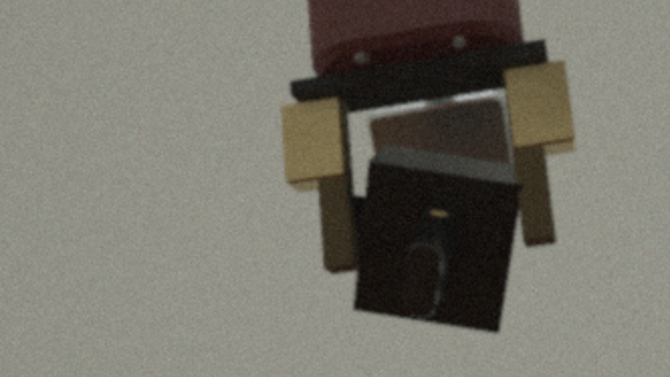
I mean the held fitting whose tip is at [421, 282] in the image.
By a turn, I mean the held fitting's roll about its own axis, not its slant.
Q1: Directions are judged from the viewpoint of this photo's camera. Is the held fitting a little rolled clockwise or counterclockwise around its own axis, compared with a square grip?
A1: Clockwise

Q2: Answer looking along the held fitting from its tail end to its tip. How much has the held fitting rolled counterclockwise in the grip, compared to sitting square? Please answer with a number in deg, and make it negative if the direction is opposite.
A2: 17

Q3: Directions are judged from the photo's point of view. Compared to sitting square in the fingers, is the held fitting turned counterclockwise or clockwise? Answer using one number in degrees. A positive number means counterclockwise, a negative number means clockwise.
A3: -17
